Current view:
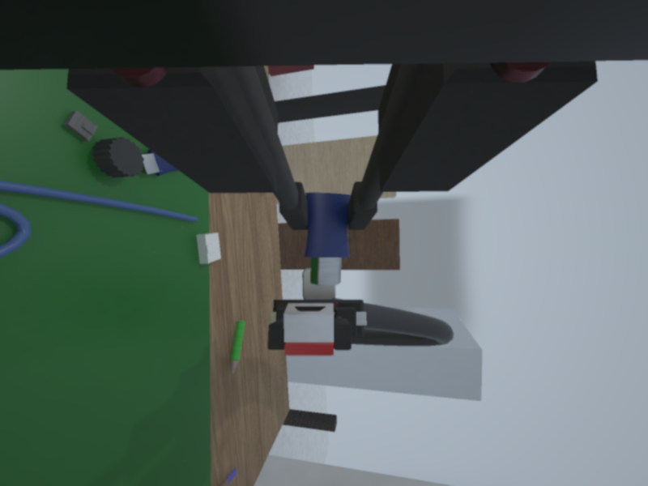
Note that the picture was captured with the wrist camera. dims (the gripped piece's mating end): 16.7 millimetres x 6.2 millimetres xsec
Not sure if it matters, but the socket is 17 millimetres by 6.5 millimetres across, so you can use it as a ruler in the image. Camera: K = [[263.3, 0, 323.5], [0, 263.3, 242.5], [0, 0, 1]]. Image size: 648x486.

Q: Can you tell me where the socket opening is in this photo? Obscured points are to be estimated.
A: (309, 308)
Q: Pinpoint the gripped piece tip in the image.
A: (326, 284)
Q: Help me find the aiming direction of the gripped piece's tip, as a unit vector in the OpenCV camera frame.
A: [-0.02, 1.00, 0.04]
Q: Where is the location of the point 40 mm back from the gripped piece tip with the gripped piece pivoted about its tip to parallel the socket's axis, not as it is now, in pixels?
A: (326, 206)
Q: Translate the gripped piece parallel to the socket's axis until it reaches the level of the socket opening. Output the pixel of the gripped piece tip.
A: (327, 311)
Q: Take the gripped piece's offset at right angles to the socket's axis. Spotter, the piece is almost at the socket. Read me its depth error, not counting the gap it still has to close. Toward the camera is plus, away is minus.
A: +3.7 mm
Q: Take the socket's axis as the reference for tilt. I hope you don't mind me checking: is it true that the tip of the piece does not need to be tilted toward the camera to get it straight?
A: Yes
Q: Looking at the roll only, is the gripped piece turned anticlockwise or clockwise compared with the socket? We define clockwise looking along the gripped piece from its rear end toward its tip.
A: Anticlockwise
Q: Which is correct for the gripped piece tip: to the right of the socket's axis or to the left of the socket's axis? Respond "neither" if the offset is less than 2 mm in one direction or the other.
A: Right
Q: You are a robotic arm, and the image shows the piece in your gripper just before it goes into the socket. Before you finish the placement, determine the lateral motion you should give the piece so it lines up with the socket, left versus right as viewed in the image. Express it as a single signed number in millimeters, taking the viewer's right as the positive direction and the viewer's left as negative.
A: -9.3 mm
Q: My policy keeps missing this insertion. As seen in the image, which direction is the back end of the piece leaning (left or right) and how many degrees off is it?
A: Right, 2 degrees
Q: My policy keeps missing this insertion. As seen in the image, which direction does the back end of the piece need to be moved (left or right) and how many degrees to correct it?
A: Left, 2 degrees
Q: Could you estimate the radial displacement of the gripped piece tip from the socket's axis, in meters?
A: 0.0100 m
